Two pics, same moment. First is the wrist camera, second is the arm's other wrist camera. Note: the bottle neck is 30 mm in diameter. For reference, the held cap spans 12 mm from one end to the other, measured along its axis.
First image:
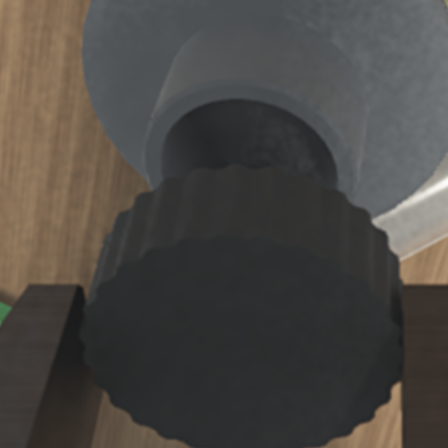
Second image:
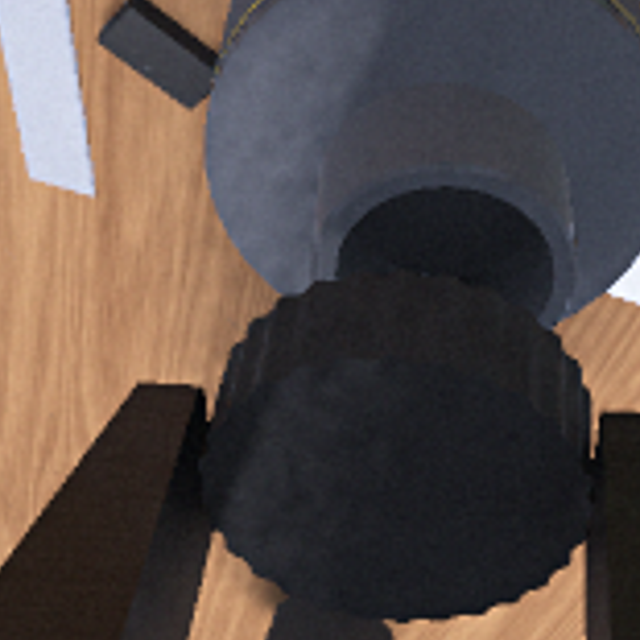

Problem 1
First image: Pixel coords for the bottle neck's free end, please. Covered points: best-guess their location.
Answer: (249, 174)

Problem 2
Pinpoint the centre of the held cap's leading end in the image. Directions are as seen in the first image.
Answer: (252, 286)

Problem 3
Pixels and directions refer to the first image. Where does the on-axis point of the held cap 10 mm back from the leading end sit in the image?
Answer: (245, 345)

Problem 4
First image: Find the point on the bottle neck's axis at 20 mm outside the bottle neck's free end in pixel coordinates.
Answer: (222, 273)

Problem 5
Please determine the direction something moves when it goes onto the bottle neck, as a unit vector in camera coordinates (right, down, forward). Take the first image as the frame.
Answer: [0.08, -0.69, 0.72]

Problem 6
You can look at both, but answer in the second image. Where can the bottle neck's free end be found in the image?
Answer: (445, 277)

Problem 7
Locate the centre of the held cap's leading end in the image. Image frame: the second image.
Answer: (408, 415)

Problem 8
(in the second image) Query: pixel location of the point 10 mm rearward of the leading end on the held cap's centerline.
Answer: (399, 489)

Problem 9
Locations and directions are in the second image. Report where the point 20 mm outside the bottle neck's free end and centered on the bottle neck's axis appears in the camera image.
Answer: (448, 400)

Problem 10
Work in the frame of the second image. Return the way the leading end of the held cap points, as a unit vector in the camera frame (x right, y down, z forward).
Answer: [0.00, -0.69, 0.72]

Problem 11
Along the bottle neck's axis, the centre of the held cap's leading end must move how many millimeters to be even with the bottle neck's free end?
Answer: 22.1 mm

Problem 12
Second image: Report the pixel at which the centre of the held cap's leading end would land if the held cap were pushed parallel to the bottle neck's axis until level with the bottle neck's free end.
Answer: (409, 278)

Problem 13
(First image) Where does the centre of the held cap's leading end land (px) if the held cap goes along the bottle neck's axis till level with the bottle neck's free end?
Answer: (278, 174)

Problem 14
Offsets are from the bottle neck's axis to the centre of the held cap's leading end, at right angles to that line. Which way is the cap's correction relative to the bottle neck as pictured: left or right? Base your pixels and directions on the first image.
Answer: Left

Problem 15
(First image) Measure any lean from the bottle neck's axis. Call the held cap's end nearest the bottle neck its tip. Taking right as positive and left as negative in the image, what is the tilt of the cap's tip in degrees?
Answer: -4°

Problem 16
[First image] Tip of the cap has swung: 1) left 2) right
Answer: 1

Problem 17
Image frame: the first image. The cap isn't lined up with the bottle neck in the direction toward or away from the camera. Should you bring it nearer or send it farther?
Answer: Farther
